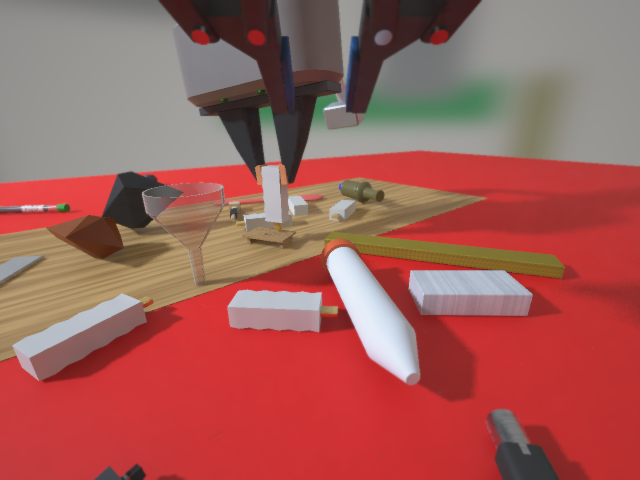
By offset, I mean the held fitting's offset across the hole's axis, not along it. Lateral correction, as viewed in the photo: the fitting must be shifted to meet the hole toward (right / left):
Left
